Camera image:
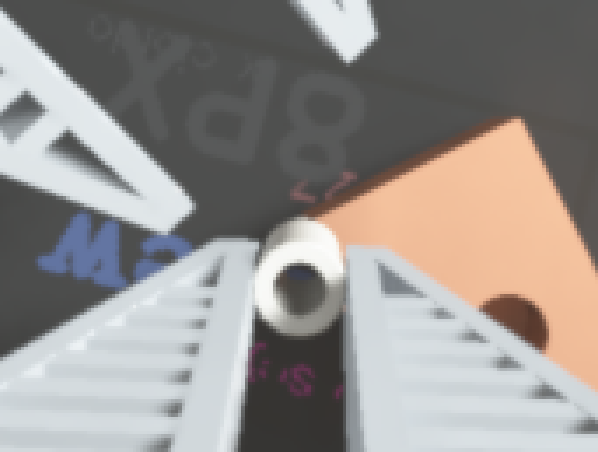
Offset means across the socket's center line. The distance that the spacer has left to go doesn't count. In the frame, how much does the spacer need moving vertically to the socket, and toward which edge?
10.6 mm, toward the bottom edge
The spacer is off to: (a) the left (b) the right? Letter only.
a
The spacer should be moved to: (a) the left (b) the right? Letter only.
b
